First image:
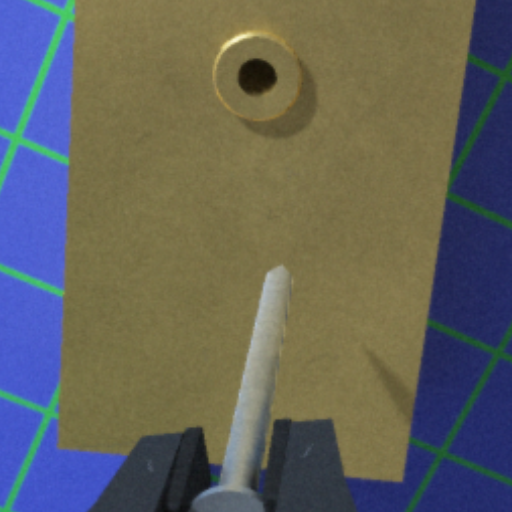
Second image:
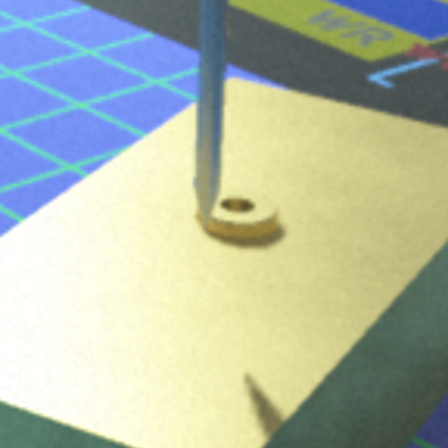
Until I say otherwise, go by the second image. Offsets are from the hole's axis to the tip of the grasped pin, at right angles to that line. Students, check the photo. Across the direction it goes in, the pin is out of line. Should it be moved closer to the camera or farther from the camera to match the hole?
Farther
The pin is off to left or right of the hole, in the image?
Left
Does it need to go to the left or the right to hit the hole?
right
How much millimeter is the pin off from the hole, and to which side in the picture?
4.1 mm to the left
